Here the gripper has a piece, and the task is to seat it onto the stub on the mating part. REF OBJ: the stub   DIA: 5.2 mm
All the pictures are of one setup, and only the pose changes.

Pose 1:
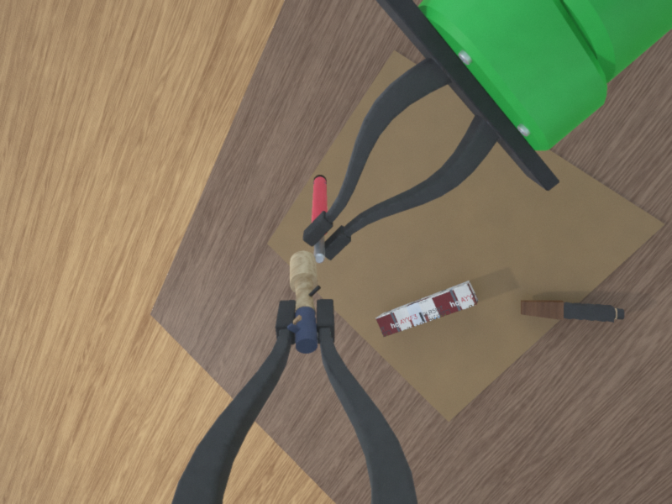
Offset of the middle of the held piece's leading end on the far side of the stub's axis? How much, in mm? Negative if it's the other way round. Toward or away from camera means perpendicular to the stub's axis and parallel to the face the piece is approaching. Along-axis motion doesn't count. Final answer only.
+1
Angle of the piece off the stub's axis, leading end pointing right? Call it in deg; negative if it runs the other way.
-4
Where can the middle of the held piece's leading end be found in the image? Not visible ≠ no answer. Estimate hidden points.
[303, 261]
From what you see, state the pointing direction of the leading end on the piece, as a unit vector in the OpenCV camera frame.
[-0.10, -0.56, 0.82]
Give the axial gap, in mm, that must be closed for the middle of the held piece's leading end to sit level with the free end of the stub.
1 mm

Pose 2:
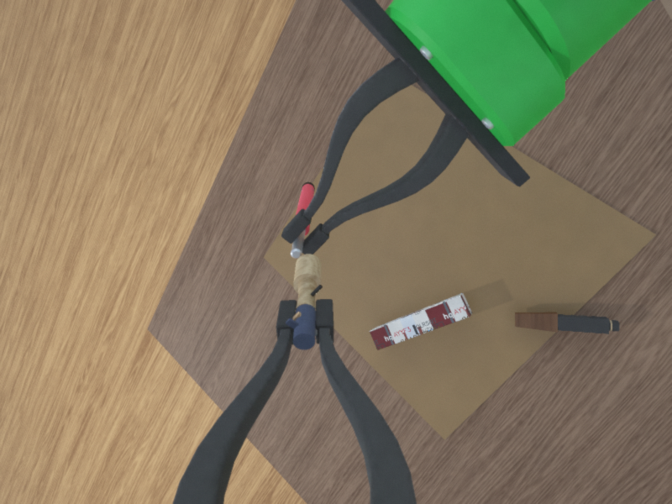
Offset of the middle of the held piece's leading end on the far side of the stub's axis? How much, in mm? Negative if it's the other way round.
+3
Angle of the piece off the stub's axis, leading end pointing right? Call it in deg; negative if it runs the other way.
-2
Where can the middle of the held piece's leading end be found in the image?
[308, 264]
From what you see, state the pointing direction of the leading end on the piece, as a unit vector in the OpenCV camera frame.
[-0.04, -0.50, 0.87]
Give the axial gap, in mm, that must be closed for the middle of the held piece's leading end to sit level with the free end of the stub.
3 mm
